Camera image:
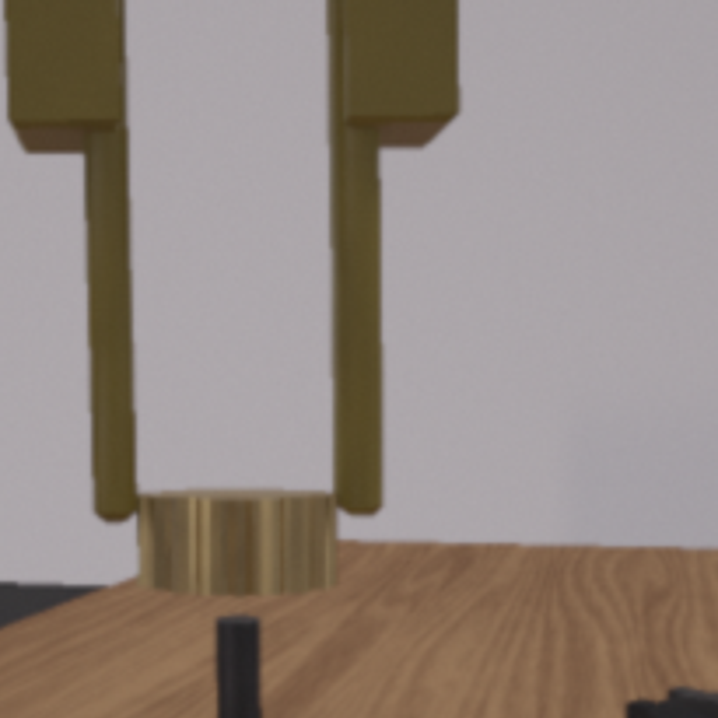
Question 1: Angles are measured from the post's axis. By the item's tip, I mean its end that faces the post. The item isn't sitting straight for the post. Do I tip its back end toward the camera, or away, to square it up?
Toward
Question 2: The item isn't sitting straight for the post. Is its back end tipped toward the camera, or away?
Away
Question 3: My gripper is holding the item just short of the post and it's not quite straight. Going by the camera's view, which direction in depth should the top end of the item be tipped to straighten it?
Toward the camera
